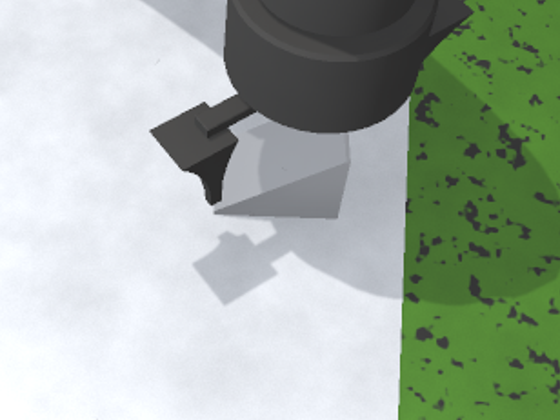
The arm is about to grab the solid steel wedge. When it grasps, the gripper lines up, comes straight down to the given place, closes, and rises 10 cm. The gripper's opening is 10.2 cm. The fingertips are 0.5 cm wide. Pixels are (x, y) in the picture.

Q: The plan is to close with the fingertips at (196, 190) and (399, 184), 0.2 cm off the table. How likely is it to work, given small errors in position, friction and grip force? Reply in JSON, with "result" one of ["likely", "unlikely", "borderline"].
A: {"result": "borderline"}
